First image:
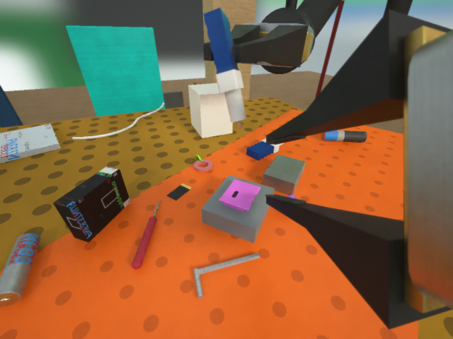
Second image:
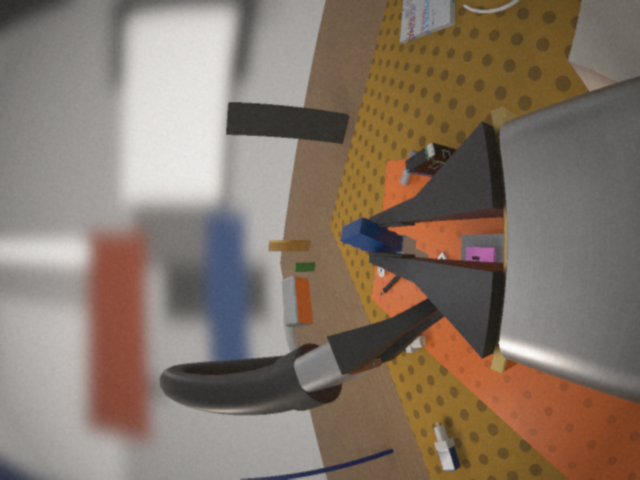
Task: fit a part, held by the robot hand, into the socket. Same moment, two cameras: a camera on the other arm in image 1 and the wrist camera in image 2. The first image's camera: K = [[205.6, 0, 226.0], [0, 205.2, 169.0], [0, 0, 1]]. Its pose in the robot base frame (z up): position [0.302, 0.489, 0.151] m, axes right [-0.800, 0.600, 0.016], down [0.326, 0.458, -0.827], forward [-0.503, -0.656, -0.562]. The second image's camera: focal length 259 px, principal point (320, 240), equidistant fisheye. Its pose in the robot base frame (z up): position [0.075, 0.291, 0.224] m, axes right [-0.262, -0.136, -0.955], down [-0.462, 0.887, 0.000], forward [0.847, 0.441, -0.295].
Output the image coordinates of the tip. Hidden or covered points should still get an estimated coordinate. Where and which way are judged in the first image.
(240, 127)

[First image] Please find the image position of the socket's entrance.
(235, 194)

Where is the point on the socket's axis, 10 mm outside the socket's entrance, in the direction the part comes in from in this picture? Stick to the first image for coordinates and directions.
(235, 185)

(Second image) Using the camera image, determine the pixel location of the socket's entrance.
(475, 258)

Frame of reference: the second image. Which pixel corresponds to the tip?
(426, 262)

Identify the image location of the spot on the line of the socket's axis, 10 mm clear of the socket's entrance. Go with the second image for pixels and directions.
(469, 258)

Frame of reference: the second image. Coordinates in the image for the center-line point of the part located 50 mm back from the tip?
(378, 241)

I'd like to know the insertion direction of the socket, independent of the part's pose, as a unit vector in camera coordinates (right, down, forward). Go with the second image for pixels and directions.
[0.96, 0.00, 0.30]

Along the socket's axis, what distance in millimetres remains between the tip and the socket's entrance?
65.1 mm

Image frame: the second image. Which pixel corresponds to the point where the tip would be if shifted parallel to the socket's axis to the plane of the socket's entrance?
(477, 259)

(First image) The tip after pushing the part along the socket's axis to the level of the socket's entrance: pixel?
(236, 193)

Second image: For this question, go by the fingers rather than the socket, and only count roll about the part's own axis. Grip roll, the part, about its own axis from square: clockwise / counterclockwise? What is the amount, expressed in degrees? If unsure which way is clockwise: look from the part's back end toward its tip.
Hard to tell from this view: somewhere between 13° clockwise and 17° counterclockwise. I'd look again from closer, or from another side.

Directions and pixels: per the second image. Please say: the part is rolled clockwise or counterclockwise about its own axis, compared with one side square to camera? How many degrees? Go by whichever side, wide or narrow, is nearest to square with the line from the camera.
Can't tell exactly from this view: probably between 12° counterclockwise and 43° counterclockwise. I'd look again from closer, or from another side.

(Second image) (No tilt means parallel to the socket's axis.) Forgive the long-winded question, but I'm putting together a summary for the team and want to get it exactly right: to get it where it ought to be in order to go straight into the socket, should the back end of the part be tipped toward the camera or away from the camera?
Away

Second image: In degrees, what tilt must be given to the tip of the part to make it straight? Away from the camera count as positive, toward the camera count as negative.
-9°

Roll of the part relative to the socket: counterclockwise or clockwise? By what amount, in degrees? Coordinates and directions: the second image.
Unclear from this view: probably between 3° counterclockwise and 34° counterclockwise. A closer look or another angle would help.

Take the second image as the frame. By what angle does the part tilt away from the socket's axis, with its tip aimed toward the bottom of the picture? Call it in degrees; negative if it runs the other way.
18

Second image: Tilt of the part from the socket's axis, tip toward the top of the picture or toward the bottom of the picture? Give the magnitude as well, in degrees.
Down, 18°
